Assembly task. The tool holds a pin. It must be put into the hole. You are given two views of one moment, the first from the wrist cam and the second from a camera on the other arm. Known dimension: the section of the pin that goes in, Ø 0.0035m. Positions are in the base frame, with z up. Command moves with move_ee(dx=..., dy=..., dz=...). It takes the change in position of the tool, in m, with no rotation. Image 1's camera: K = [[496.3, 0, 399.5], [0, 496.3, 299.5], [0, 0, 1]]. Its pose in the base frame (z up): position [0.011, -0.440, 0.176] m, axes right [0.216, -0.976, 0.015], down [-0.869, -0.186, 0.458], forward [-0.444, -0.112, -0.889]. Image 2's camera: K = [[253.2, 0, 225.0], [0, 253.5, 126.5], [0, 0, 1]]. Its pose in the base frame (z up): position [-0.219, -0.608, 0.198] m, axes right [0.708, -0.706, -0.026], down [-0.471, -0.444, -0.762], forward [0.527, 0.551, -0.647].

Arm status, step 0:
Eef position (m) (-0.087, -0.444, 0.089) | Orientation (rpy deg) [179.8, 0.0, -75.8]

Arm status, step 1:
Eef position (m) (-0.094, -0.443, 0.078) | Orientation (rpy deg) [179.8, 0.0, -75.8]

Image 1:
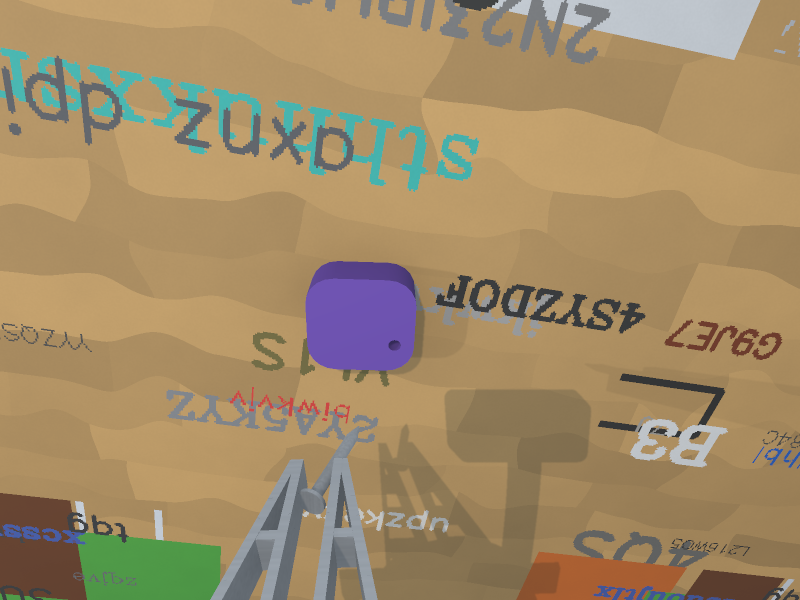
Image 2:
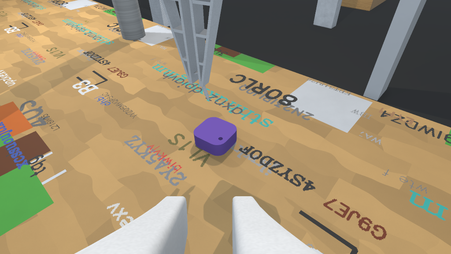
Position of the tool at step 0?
(-0.087, -0.444, 0.089)
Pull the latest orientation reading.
[179.8, 0.0, -75.8]
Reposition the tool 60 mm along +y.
move_ee(dx=0.000, dy=0.060, dz=0.000)
